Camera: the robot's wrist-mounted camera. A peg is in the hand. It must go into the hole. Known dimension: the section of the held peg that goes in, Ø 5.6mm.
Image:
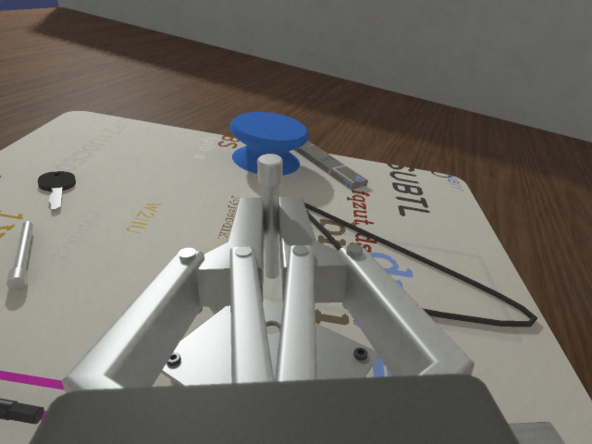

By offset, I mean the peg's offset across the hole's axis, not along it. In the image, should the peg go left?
Yes
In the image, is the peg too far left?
No
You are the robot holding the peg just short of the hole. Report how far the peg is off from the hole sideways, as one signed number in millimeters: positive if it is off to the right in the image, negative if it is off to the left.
+1 mm
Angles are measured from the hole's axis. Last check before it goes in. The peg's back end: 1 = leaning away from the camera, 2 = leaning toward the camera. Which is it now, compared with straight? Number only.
2
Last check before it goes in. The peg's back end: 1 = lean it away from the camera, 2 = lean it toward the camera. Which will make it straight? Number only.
1
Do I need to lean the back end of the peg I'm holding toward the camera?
No.
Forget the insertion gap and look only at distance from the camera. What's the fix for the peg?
Move it toward the camera.
